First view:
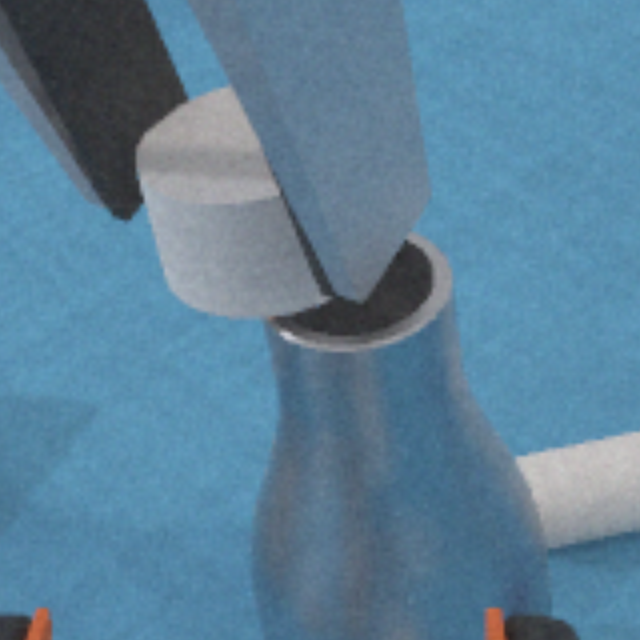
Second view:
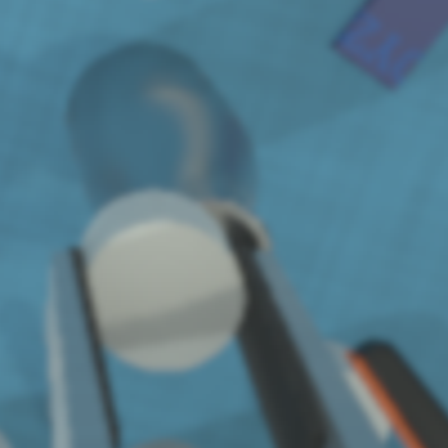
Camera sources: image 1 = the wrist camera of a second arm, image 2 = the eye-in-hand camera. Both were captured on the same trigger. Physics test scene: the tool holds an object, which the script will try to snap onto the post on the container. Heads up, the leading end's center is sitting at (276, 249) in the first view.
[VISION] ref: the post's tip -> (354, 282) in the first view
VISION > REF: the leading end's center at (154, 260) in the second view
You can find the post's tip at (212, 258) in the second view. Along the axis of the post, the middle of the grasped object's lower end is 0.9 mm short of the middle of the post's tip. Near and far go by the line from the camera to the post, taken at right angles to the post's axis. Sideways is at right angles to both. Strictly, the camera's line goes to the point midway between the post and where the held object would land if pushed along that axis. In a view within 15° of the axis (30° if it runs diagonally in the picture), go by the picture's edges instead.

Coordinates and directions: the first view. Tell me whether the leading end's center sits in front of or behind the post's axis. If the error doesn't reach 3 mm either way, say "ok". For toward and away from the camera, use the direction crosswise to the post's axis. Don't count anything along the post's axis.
Behind
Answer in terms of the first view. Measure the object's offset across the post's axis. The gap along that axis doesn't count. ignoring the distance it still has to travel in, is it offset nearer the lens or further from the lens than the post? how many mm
further from the lens, 6 mm
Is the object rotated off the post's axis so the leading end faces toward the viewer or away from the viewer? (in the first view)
Toward
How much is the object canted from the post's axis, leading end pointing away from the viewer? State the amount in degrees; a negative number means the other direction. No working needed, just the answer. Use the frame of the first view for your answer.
-4
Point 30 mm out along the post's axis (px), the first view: (314, 20)
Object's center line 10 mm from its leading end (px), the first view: (258, 166)
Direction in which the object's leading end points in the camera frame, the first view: [0.16, 0.85, 0.50]
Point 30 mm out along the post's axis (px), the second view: (260, 354)
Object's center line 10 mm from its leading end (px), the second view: (160, 287)
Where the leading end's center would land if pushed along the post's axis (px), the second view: (153, 258)
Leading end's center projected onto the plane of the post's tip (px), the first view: (278, 257)
